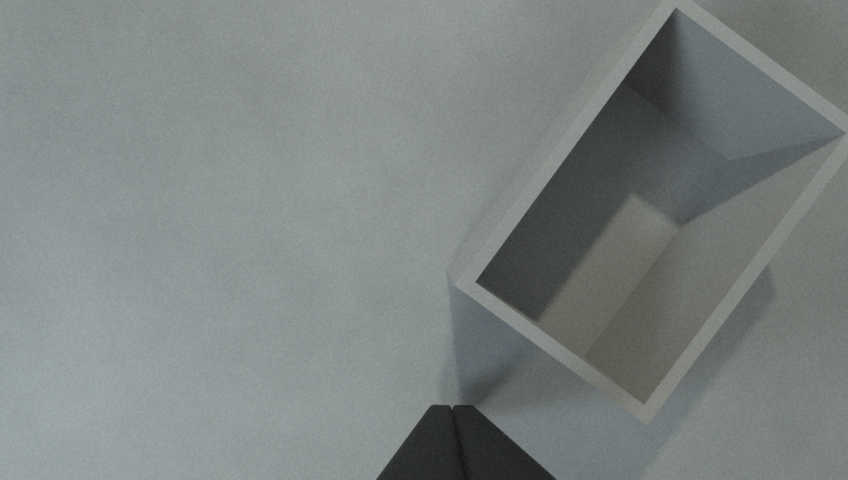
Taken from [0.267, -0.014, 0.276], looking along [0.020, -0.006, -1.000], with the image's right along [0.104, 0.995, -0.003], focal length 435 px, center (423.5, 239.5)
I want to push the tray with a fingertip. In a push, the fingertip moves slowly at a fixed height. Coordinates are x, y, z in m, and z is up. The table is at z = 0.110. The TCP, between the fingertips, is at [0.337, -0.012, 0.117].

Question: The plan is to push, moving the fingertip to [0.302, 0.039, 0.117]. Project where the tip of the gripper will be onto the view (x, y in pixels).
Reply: [579, 309]

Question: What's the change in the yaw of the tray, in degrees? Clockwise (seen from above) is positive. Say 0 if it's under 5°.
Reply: -18
